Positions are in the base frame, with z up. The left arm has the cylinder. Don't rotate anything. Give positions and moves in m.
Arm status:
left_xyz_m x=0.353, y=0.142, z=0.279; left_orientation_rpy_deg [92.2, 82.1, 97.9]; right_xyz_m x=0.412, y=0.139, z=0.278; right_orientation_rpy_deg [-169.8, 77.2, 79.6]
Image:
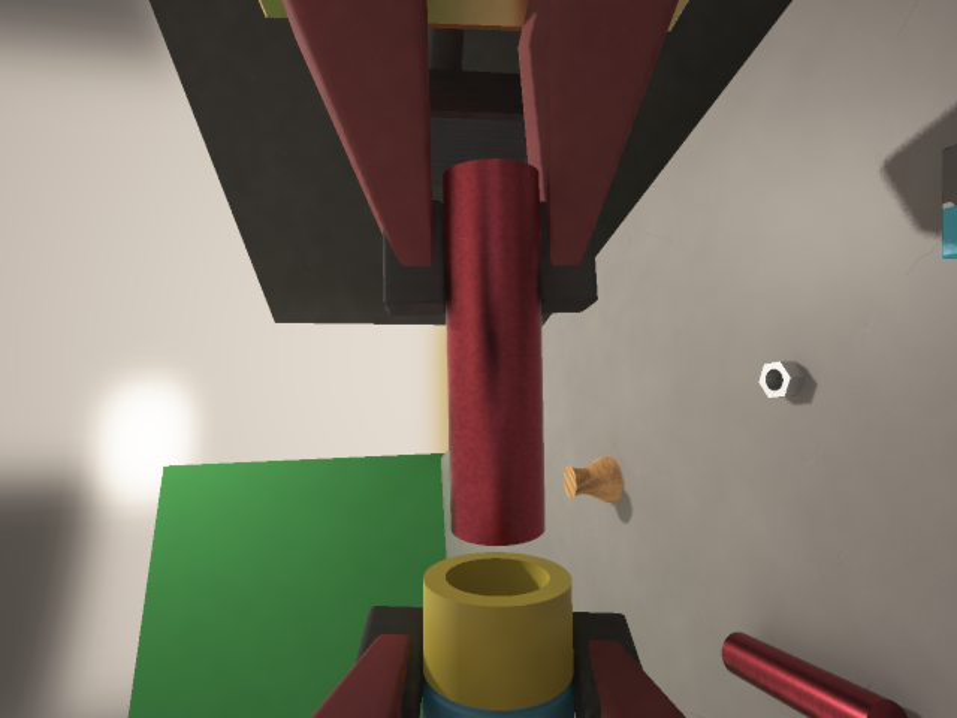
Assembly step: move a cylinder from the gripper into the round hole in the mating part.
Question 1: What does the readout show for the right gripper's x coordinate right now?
0.412
